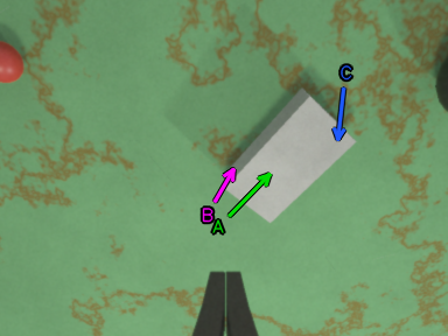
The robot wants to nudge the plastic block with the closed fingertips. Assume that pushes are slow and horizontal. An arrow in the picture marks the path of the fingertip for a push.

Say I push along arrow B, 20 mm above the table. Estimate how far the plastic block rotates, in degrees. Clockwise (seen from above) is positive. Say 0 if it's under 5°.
15

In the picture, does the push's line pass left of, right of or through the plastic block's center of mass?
Left of it

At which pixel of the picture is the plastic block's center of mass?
[285, 158]

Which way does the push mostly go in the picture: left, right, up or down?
up

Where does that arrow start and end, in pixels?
From [215, 201] to [233, 169]
